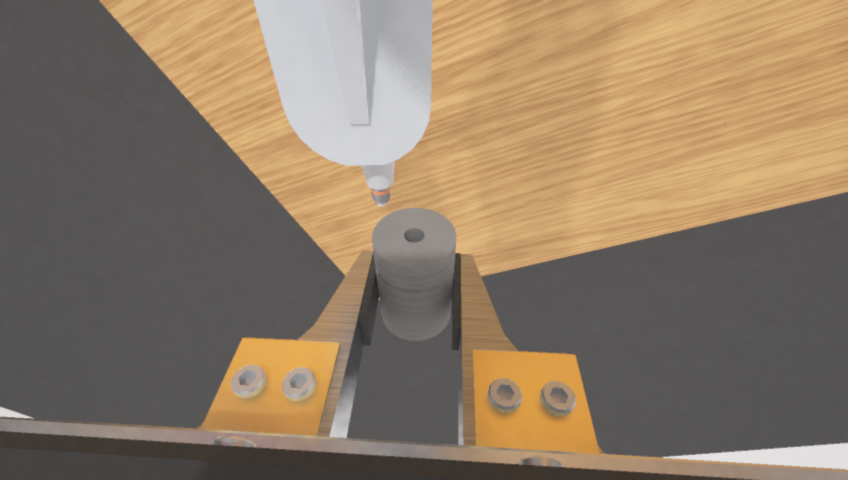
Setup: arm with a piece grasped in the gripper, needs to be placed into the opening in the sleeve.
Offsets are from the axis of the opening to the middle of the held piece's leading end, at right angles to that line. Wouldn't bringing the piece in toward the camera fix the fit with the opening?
Yes
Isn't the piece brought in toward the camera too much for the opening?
No
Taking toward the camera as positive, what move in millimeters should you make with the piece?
8.5 mm
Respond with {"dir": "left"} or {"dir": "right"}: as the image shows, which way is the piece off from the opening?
{"dir": "left"}
